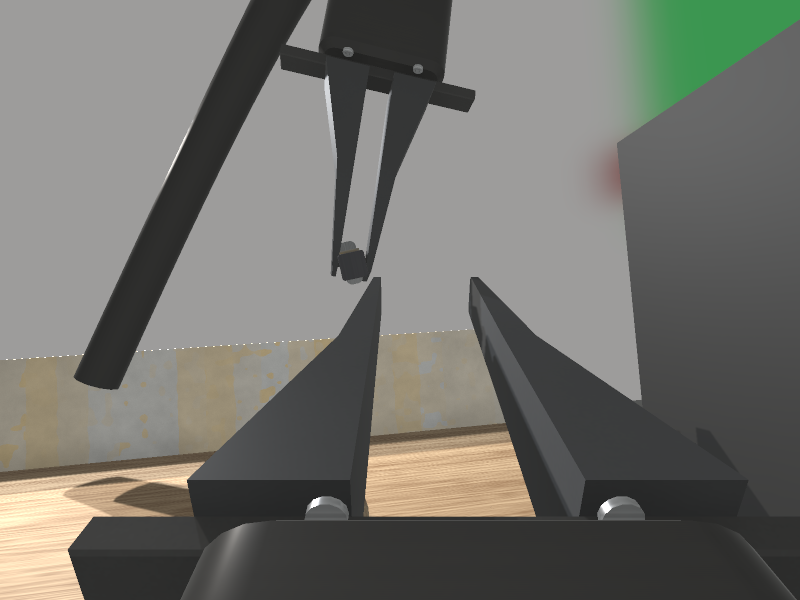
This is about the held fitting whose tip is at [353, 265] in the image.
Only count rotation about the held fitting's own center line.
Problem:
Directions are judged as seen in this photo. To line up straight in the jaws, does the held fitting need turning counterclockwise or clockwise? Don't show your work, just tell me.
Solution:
clockwise
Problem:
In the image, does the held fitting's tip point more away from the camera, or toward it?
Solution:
toward
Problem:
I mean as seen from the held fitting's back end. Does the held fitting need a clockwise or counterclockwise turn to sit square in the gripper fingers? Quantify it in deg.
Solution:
counterclockwise, 22°
